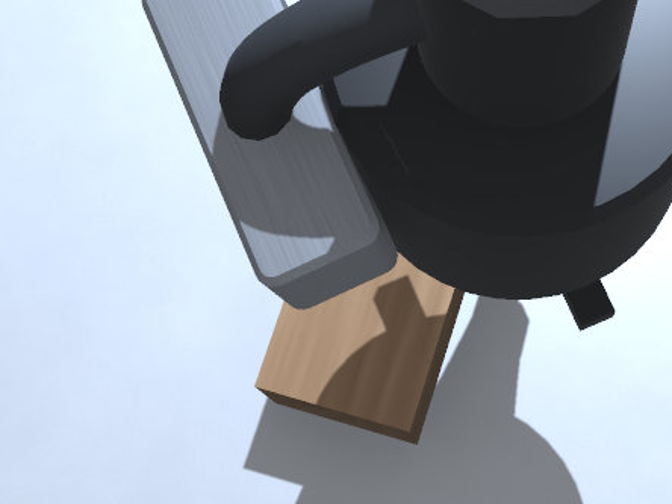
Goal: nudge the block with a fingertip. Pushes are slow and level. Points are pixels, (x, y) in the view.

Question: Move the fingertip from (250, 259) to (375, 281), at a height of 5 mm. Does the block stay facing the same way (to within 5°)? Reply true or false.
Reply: false
